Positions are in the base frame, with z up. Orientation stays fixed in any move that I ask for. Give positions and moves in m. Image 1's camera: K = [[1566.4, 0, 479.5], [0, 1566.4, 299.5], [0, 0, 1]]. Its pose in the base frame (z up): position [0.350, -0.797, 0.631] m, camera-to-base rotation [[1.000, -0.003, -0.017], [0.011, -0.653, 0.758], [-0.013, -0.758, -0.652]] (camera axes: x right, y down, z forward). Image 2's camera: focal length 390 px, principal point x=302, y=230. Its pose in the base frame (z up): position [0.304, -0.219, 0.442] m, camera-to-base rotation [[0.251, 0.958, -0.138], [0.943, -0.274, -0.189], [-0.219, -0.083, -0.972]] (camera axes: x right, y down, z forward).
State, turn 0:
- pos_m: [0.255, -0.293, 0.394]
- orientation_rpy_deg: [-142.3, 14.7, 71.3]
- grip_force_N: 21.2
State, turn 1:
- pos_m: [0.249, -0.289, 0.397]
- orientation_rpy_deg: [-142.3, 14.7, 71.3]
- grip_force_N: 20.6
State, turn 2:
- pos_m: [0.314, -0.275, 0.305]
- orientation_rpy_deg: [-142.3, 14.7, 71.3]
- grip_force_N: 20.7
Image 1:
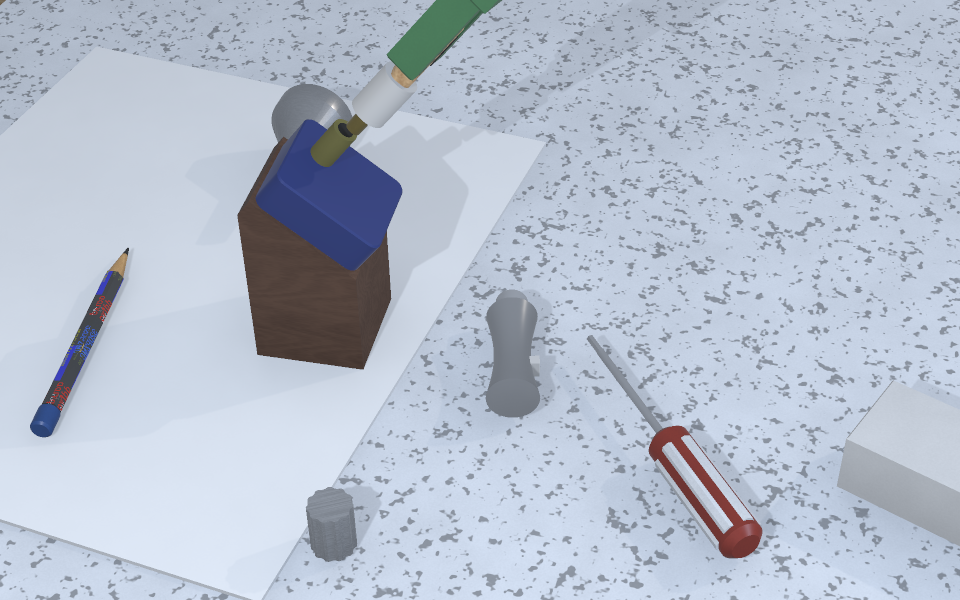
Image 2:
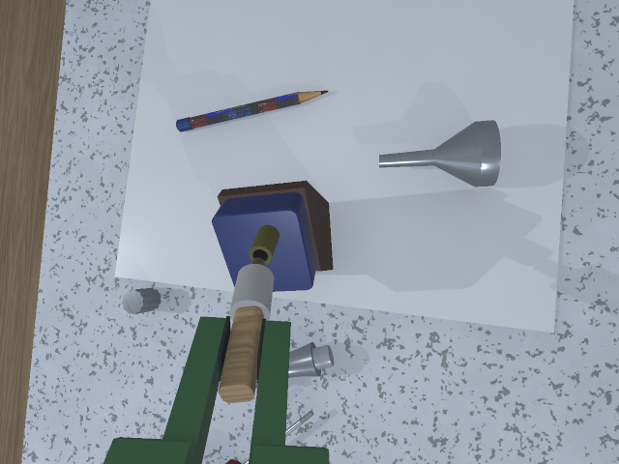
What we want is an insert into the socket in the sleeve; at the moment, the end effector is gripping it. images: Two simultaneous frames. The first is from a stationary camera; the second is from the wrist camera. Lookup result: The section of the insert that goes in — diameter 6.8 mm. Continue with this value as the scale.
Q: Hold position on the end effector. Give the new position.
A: [0.314, -0.275, 0.305]
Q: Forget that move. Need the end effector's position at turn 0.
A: [0.255, -0.293, 0.394]
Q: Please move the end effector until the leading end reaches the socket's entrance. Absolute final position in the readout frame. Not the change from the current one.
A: [0.311, -0.274, 0.304]
